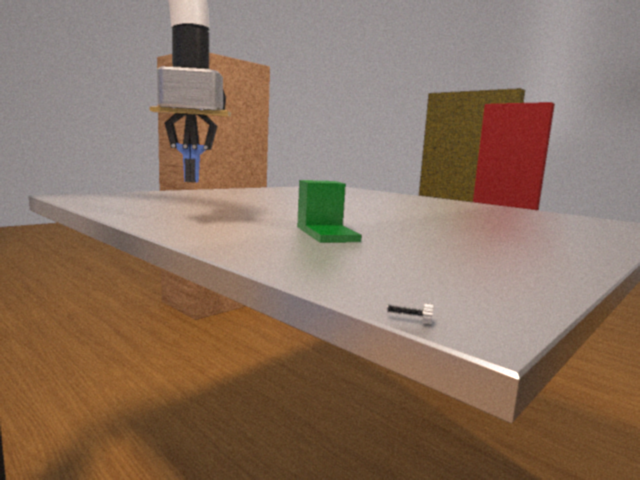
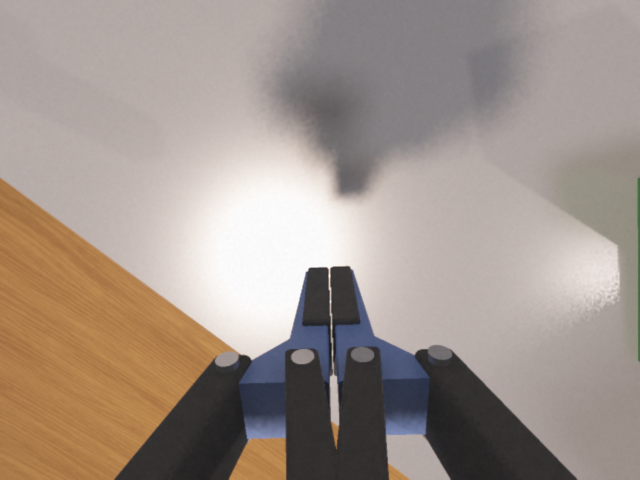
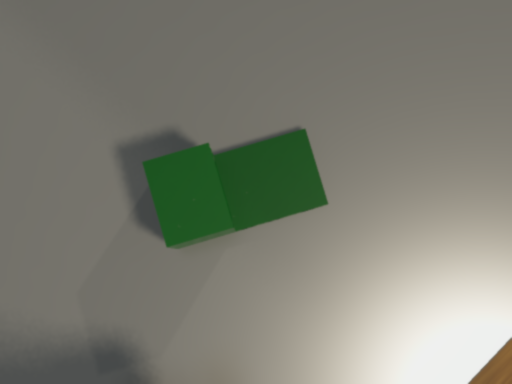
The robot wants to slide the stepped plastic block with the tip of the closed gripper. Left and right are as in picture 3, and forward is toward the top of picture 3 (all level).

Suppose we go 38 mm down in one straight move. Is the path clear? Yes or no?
Yes
